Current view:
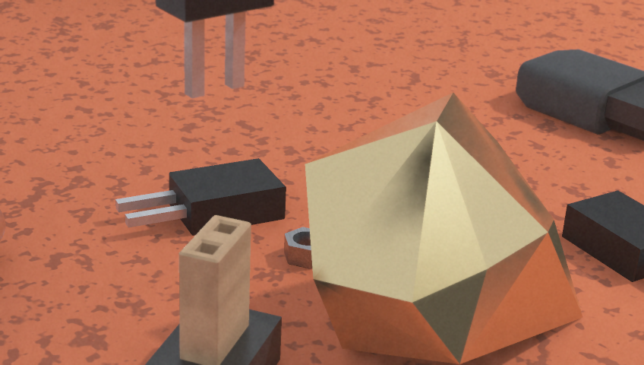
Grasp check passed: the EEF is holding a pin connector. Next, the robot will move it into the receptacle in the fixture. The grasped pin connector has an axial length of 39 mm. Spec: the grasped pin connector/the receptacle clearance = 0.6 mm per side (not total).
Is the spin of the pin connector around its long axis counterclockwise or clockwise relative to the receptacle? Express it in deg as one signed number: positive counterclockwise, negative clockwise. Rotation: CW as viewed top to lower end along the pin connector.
-33
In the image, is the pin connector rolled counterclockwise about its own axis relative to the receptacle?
no
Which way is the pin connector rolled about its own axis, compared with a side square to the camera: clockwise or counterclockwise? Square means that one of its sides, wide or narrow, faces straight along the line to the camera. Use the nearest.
counterclockwise
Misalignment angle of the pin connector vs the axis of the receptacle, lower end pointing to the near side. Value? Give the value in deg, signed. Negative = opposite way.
0
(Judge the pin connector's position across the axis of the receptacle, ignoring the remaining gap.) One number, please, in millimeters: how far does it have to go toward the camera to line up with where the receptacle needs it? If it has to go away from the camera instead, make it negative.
-1.1 mm
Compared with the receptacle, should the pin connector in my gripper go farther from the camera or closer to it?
It should go farther from the camera.
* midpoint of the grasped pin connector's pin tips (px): x=214, y=90
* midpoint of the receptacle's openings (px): x=215, y=236
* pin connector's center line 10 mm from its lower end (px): x=215, y=33
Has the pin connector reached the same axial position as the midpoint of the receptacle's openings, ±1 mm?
no
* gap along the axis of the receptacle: 28.9 mm
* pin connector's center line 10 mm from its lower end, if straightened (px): x=215, y=33
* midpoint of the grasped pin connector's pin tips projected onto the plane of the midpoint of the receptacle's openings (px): x=213, y=239
